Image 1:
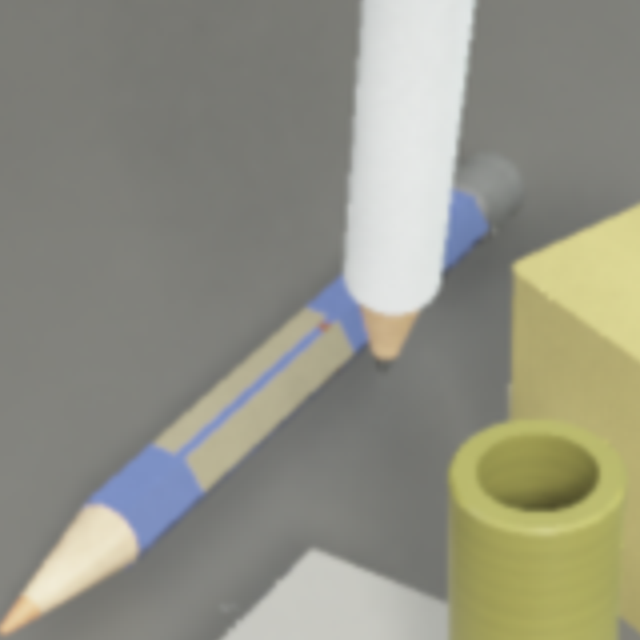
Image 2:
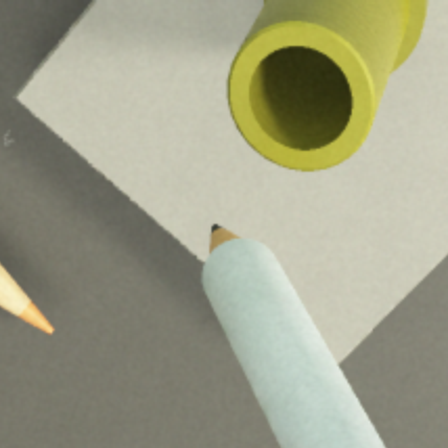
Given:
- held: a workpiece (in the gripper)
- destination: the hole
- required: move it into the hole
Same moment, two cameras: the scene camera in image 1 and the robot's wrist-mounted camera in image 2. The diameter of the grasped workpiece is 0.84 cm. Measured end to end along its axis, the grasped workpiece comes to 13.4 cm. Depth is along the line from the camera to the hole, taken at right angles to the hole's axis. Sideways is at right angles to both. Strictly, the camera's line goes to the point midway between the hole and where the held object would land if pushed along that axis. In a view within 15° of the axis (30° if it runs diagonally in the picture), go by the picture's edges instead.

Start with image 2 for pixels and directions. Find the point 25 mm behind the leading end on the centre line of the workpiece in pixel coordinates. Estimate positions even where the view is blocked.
(259, 310)
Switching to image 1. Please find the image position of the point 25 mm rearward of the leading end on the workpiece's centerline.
(398, 207)
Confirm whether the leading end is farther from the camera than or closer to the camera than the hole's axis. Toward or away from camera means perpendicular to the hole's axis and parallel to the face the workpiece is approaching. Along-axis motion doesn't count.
Farther
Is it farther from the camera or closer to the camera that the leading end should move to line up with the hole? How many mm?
6.4 mm closer
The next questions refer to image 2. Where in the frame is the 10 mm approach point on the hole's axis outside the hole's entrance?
(288, 126)
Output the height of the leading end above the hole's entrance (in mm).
6.8
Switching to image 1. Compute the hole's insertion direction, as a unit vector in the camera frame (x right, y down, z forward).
[-0.03, 0.76, 0.65]
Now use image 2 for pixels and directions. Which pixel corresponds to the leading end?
(215, 227)
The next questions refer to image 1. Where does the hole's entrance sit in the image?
(537, 472)
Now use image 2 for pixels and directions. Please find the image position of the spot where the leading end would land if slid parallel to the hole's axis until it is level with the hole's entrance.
(225, 207)
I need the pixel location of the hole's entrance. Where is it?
(300, 98)
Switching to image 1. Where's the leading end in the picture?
(383, 370)
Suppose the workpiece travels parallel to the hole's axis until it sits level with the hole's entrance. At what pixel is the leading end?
(384, 427)
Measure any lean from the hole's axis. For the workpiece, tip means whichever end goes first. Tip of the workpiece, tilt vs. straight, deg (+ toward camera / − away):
-19.4°
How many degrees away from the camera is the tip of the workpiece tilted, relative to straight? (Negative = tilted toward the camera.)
19.4°
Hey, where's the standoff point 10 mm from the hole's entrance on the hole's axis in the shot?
(540, 386)
